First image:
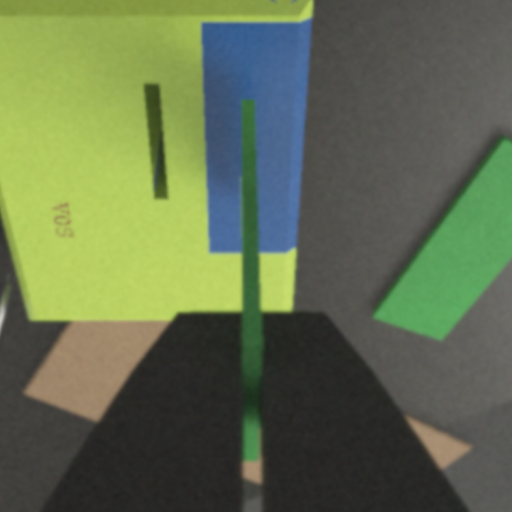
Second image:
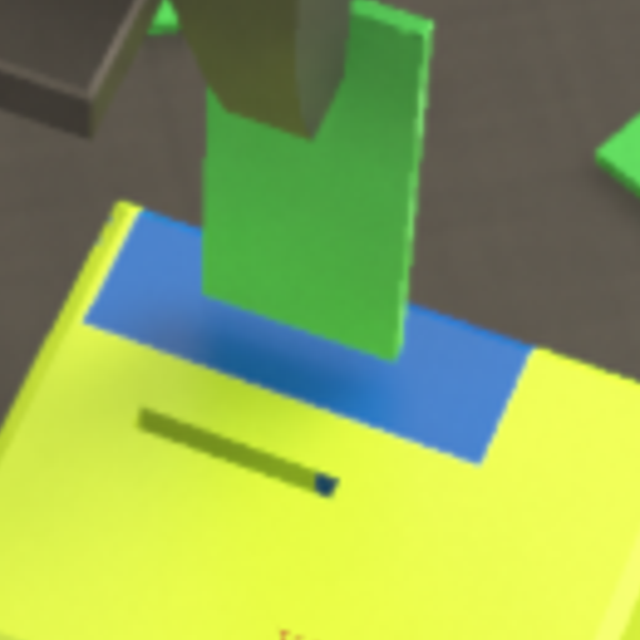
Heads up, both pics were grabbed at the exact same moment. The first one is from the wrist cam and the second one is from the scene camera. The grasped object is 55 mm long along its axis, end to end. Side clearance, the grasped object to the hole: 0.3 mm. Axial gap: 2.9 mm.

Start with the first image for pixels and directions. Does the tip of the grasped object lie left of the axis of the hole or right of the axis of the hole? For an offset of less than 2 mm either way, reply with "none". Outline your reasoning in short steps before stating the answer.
Tip at (247, 158), hole at (156, 144)
Gap along the axis ≈ 2.9 mm
Pushed straight in, it lands at (247, 149)
Its miss has a component of 90.8 px right
Scale that way ≈ 6.0 px/mm
Offset = 90.8 / 6.0 = 15.1 mm
=> Right
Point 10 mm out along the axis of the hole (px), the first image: (152, 177)
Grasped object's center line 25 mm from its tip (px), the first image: (249, 251)
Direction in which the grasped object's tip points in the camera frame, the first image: [0.00, -0.72, 0.69]
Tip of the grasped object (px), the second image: (300, 321)
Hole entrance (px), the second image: (235, 452)
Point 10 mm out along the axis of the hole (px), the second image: (238, 398)
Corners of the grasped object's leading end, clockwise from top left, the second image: (208, 279), (402, 348), (394, 364), (200, 295)
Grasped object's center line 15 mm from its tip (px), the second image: (306, 237)
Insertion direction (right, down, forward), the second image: [0.05, 0.61, 0.79]
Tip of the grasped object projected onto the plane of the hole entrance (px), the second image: (299, 337)

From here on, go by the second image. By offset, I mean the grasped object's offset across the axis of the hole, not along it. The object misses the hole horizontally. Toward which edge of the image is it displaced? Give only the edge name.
right

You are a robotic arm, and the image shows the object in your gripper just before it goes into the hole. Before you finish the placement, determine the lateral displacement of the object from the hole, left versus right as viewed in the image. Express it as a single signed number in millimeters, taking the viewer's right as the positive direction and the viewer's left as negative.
+5.7 mm
